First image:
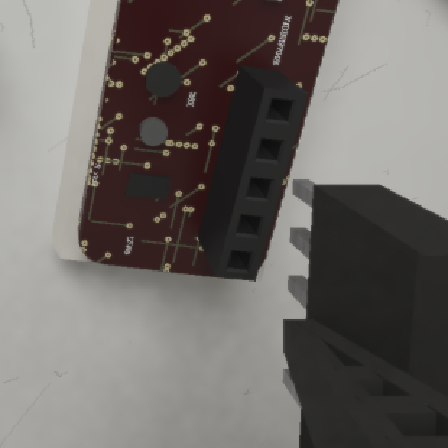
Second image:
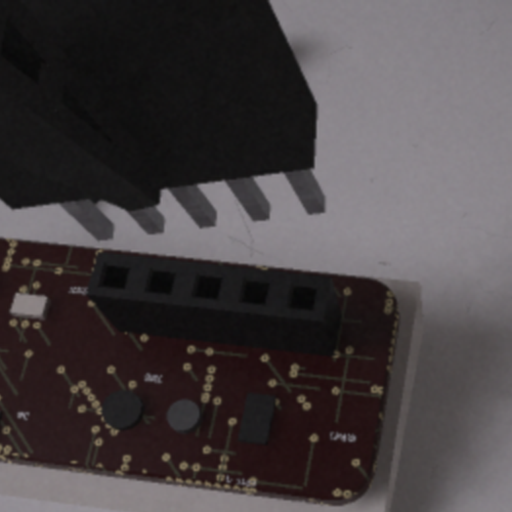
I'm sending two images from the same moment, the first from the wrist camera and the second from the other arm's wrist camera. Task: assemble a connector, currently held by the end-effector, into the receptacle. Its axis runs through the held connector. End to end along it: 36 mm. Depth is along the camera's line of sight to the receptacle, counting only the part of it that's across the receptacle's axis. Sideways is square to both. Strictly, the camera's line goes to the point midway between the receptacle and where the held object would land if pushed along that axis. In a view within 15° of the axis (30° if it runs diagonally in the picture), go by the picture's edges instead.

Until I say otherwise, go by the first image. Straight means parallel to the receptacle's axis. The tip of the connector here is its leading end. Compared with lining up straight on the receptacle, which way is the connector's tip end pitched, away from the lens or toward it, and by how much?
Away from the lens, 7.8°

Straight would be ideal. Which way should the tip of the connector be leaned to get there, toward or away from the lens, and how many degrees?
Toward the lens, 7.8°

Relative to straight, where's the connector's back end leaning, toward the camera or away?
It's leaning toward the camera.

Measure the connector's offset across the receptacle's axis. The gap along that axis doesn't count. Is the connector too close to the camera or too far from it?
Too far

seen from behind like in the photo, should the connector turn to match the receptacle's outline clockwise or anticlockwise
clockwise

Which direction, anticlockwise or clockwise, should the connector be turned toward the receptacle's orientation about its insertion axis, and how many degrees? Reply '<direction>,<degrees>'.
clockwise,7.6

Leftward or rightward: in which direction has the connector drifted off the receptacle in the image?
Leftward

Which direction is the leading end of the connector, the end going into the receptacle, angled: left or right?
left
